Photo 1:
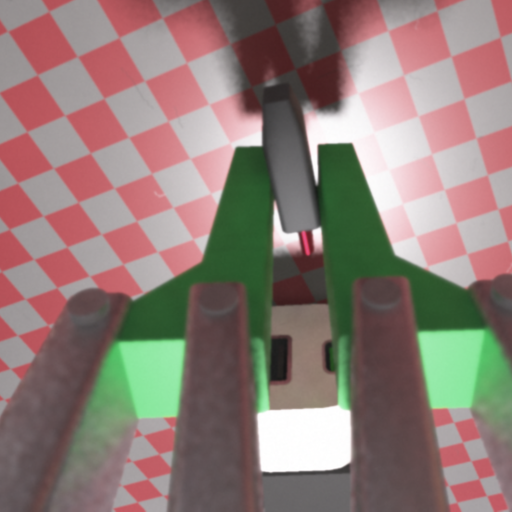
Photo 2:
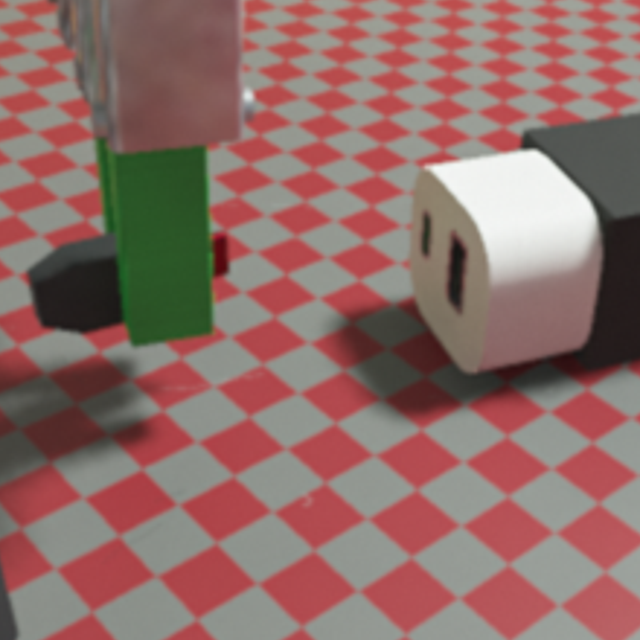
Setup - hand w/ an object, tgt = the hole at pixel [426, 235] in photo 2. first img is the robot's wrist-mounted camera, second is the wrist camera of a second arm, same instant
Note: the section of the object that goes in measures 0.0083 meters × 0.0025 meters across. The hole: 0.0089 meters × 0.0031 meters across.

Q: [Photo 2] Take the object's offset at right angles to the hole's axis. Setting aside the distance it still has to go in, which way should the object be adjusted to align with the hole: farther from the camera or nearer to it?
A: Farther
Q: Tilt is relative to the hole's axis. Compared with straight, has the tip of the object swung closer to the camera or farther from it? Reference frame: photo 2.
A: farther
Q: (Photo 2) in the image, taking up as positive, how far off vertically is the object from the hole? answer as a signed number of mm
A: +3.0 mm
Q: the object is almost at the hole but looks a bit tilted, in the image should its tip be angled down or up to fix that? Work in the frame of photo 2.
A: its tip should be angled down.
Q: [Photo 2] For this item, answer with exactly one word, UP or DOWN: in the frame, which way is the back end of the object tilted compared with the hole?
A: DOWN
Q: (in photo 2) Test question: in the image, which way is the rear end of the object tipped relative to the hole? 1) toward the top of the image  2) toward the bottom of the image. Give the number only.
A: 2
